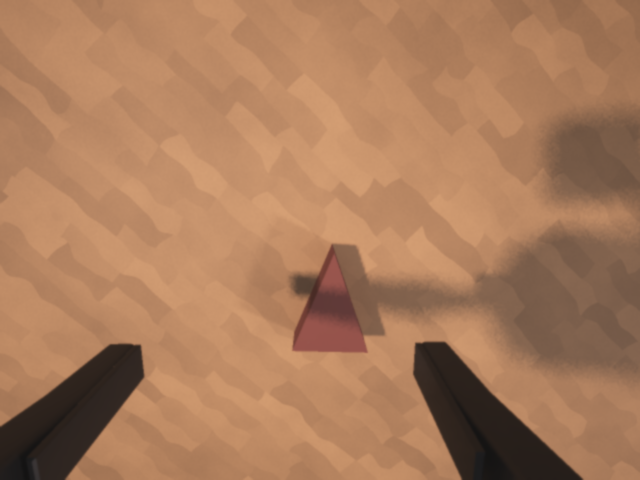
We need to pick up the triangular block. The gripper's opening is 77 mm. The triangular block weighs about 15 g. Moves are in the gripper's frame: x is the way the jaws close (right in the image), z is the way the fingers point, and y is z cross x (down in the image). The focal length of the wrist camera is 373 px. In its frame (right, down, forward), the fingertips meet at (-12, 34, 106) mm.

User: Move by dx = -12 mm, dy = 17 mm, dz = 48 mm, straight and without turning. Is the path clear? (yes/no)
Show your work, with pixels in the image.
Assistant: Path of the gripper's tip: (279, 359) to (261, 336)
Height above the table: 80 mm to 32 mm
Nothing is in the way.
Answer: yes

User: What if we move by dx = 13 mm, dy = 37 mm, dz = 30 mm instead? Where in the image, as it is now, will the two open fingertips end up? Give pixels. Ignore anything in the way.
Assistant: (222, 406) and (421, 404)

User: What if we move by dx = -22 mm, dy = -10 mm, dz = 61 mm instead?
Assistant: (152, 265) and (328, 265)

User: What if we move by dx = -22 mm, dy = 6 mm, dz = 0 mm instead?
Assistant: (68, 379) and (337, 376)

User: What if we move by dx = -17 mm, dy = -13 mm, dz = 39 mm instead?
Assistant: (139, 275) and (343, 274)

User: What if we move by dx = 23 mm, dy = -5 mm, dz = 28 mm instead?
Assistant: (241, 303) and (456, 302)

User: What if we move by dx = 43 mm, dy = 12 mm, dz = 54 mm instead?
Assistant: (300, 319) and (476, 318)

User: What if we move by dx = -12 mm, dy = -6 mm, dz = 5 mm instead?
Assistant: (106, 332) and (368, 331)

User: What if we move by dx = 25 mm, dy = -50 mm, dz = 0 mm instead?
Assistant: (222, 183) and (519, 183)
